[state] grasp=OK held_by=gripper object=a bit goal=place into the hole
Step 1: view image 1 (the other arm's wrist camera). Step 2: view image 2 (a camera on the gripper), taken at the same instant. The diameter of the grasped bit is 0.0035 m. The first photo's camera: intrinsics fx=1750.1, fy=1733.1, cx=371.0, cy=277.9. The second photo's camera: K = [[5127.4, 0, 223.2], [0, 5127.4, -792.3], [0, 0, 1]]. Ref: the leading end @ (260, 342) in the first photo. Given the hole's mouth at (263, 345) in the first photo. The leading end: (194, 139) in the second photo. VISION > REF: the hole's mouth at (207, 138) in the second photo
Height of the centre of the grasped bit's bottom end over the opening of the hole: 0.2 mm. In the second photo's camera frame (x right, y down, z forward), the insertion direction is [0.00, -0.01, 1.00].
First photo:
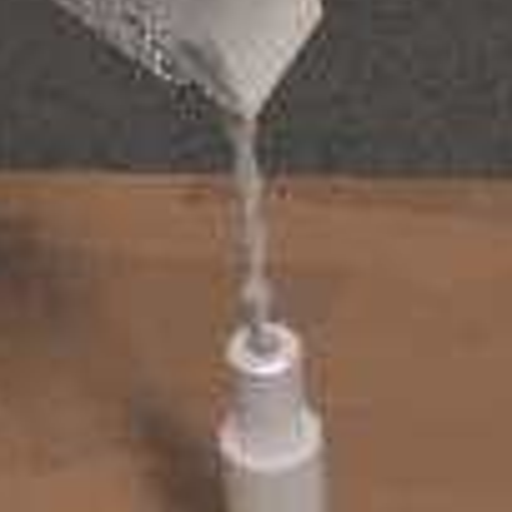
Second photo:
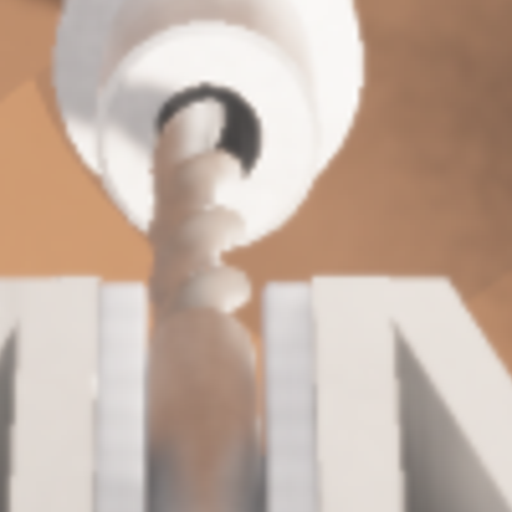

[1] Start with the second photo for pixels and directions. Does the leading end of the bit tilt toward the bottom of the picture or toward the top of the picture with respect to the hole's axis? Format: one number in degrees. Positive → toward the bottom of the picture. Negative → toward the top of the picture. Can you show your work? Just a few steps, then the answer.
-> Leading end at (194, 139)
30 mm back along its center line: (201, 340)
If it were straight, that would be at (193, 317)
The difference has a component of 22.9 px toward the bottom of the picture
At about 30.36 px/mm, that's 22.9 / 30.36 = 0.8 mm
Its back end leans asin(0.8 / 30) = 2° that way, so its leading end points toward the top of the picture
Final answer: -2
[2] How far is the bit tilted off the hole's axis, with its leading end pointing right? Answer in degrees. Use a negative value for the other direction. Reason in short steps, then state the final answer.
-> Leading end at (194, 139)
30 mm back along its center line: (201, 340)
If it were straight, that would be at (193, 317)
The difference has a component of 7.4 px right
At about 30.45 px/mm, that's 7.4 / 30.45 = 0.2 mm
Its back end leans asin(0.2 / 30) = 0° that way
Final answer: 0
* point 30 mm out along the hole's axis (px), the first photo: (248, 149)
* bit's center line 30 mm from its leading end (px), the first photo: (241, 150)
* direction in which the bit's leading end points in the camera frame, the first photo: [0.02, 0.74, 0.67]
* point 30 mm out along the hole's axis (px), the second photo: (208, 315)
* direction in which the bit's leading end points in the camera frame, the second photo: [-0.01, -0.04, 1.00]
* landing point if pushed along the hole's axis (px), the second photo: (194, 138)
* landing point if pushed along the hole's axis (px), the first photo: (260, 343)
